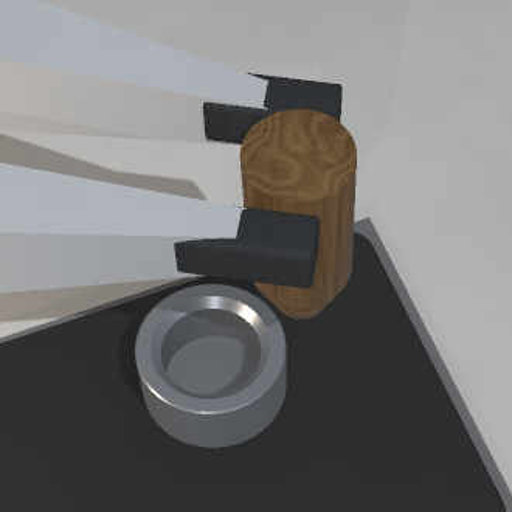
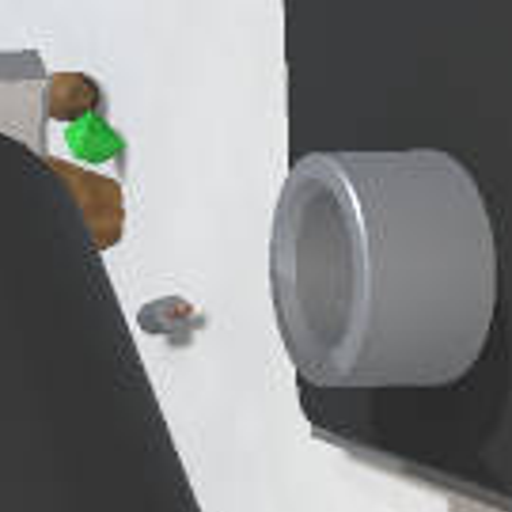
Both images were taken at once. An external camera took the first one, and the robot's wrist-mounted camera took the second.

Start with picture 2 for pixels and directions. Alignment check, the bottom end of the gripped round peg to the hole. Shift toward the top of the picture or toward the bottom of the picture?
down
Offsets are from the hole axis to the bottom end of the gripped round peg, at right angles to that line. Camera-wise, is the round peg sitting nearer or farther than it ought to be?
farther
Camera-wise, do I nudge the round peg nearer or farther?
nearer
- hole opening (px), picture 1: (210, 346)
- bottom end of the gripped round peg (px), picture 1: (301, 297)
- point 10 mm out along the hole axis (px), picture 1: (207, 322)
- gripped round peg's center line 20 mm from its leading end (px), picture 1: (300, 238)
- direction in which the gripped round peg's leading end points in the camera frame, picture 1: [0.01, 0.42, 0.91]
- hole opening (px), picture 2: (312, 270)
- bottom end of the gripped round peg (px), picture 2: (116, 211)
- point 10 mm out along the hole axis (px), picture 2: (242, 272)
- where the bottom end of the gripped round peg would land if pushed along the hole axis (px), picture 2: (264, 207)
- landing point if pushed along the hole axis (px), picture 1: (300, 357)
